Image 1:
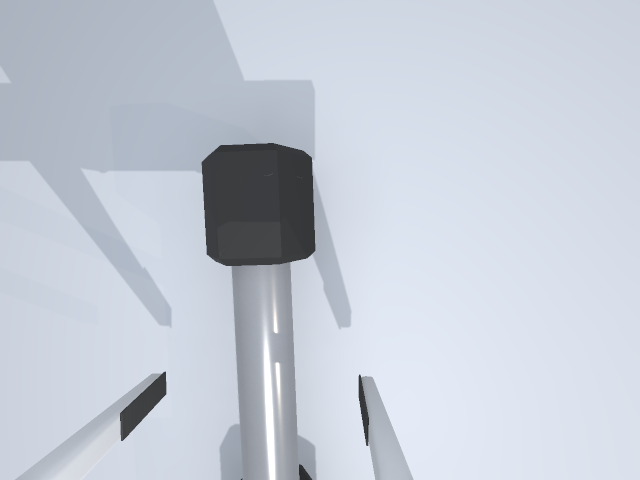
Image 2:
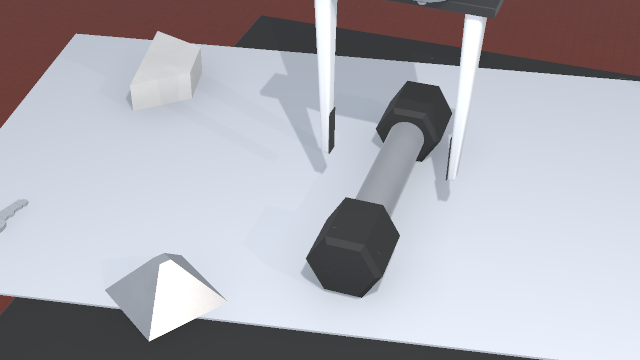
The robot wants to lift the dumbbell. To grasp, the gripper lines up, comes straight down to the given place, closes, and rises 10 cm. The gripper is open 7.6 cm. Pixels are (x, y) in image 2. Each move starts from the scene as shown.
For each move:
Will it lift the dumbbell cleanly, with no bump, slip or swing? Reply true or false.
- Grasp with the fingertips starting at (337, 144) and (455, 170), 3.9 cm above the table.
false
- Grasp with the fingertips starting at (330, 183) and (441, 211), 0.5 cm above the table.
true
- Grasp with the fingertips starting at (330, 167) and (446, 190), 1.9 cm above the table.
true
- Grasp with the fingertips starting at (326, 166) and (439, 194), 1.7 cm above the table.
true
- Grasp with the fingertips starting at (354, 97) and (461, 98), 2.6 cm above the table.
false
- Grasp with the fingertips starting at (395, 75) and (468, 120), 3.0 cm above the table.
false
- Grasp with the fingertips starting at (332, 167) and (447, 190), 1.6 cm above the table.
true
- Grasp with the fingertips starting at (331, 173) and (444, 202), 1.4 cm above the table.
true
